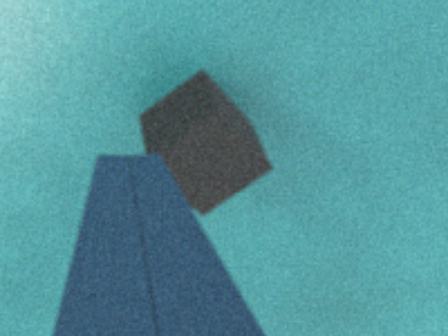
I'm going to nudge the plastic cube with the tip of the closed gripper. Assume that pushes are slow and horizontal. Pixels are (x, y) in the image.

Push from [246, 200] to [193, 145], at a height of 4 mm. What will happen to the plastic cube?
It slides, and turns clockwise by about 40° (seen from above).
